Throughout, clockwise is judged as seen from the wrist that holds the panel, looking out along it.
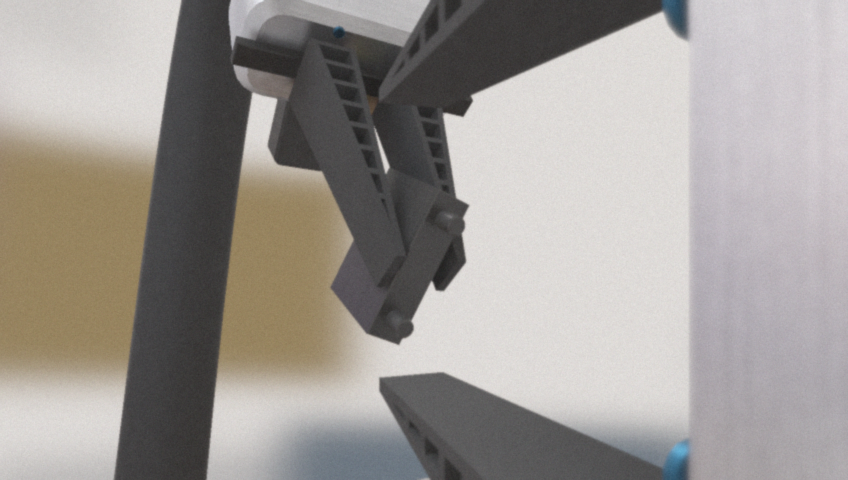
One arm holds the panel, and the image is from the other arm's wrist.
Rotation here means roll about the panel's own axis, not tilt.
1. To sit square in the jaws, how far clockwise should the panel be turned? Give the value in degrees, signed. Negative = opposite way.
16
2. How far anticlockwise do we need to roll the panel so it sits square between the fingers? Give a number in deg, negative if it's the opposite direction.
-16
